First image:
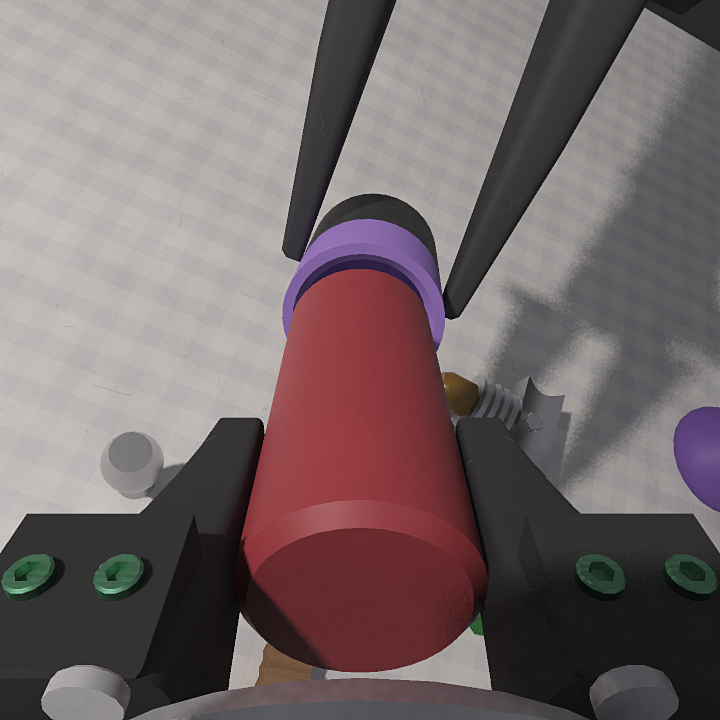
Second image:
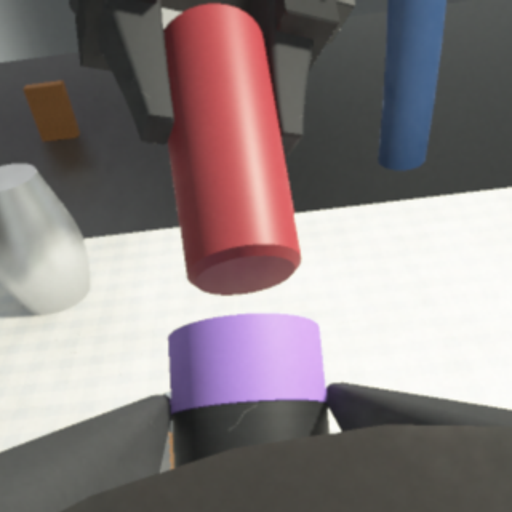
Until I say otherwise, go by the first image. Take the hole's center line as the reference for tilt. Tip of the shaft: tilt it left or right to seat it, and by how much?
Right by 4.4°
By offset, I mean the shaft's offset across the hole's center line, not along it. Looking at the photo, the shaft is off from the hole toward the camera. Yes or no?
Yes
